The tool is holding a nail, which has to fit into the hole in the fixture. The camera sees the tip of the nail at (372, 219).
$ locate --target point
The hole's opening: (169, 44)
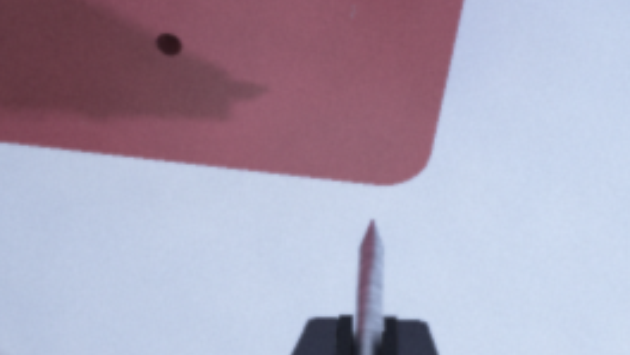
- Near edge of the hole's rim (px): (169, 33)
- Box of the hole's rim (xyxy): [155, 33, 182, 55]
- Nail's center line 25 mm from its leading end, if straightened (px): (367, 324)
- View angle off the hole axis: 36°
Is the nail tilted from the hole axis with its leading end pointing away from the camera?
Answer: No
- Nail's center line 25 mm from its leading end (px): (368, 332)
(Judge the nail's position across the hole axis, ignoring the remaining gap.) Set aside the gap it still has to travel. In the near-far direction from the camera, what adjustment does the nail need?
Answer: Move it nearer the camera.
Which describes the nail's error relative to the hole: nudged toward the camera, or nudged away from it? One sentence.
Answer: It's nudged away from the camera.
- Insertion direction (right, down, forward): [0.01, -0.75, 0.66]
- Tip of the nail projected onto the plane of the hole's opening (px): (379, 96)
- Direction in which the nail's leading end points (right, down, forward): [0.01, -0.81, 0.59]
